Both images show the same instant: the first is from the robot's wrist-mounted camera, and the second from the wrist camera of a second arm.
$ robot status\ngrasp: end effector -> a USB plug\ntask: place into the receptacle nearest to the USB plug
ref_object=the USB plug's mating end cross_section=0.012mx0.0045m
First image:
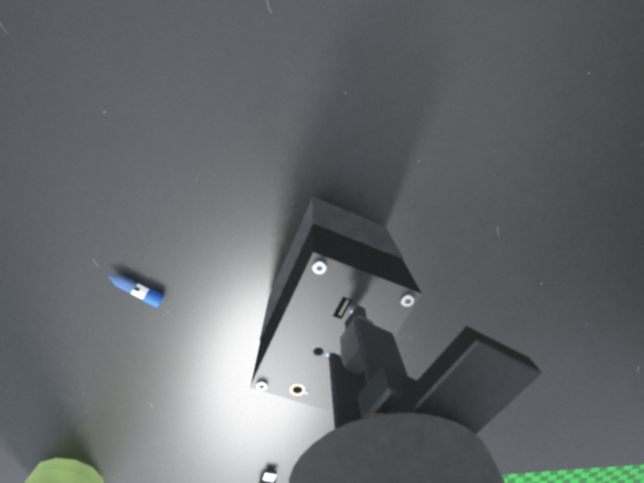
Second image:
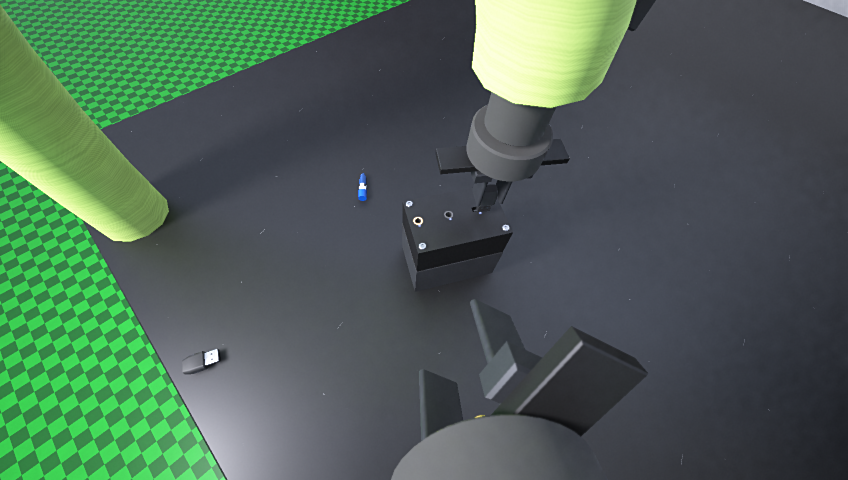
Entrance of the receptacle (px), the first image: (342, 308)
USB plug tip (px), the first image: (354, 315)
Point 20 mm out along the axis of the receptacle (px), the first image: (346, 334)
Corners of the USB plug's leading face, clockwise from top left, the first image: (357, 304), (365, 308), (352, 326), (344, 322)
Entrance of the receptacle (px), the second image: (478, 208)
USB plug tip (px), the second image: (482, 209)
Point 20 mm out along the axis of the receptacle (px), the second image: (482, 195)
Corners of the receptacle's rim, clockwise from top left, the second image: (471, 207), (483, 205), (485, 209), (472, 212)
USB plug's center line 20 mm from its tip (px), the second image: (487, 196)
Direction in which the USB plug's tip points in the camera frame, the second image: [-0.03, 0.53, 0.85]
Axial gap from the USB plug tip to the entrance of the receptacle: 5.0 mm
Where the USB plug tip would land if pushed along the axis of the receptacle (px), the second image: (481, 212)
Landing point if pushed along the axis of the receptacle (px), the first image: (353, 309)
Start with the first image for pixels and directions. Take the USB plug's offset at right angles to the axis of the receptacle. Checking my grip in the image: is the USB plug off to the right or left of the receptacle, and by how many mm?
Right, 5.5 mm
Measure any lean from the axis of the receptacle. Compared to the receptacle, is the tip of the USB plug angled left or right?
Right.
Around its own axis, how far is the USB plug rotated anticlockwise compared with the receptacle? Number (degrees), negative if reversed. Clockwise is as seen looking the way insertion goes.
-6
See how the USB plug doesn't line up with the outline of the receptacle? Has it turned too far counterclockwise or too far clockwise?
clockwise
